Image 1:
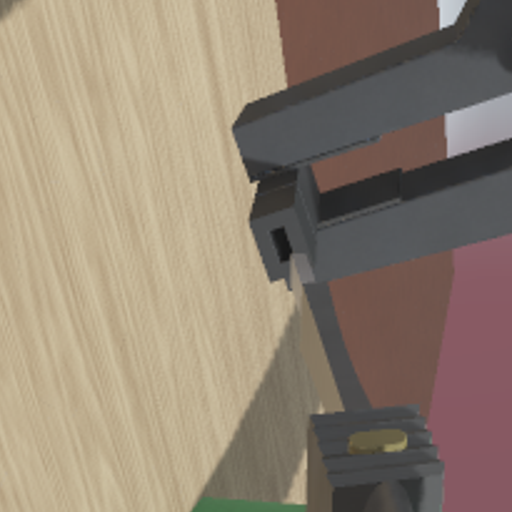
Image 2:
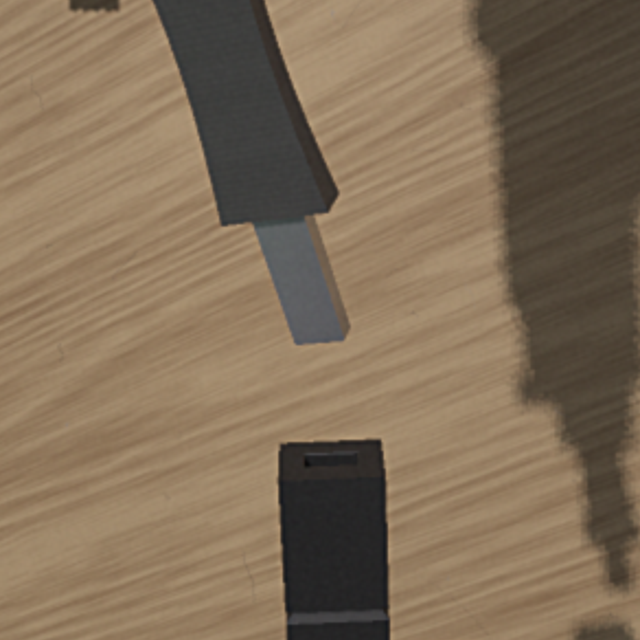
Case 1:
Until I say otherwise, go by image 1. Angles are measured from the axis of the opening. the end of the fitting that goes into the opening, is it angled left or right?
left
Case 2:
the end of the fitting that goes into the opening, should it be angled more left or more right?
right
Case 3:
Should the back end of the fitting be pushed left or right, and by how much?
Left, 12°
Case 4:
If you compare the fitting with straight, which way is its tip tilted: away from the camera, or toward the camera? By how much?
Toward the camera, 10 degrees
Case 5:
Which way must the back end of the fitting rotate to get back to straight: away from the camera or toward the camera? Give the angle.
Toward the camera, 10°
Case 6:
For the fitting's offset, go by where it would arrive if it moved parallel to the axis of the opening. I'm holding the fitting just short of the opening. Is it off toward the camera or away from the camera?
It's off toward the camera.
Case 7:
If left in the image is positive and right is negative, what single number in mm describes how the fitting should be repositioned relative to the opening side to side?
+2.4 mm
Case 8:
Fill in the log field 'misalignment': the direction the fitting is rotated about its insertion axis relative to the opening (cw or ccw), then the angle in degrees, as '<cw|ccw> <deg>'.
cw 19
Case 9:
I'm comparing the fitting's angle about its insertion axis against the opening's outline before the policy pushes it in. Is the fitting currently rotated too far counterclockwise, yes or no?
No.
